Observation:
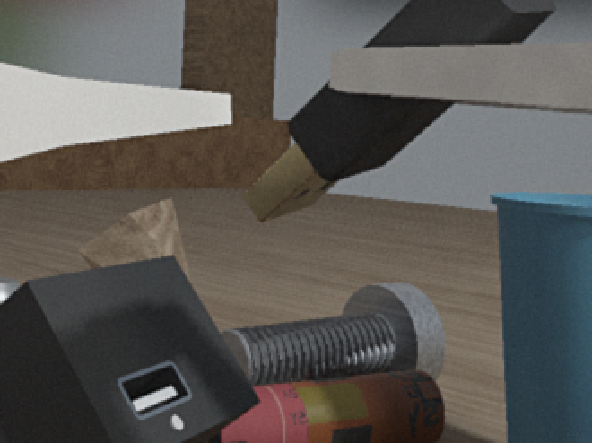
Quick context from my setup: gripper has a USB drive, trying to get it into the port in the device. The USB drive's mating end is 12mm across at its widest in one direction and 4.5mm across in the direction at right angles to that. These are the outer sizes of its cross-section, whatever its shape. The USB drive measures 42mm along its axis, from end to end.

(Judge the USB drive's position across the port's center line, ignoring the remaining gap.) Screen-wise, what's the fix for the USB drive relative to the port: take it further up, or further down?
Take it further down on the screen.
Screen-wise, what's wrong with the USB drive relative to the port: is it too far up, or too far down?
It's too far up on the screen.
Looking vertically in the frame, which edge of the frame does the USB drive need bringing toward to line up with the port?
The bottom edge
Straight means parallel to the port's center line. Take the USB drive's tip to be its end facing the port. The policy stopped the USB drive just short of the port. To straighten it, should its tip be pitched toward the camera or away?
Its tip should be pitched toward the camera.
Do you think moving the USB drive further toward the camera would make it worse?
No
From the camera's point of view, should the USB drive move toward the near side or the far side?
Toward the near side.
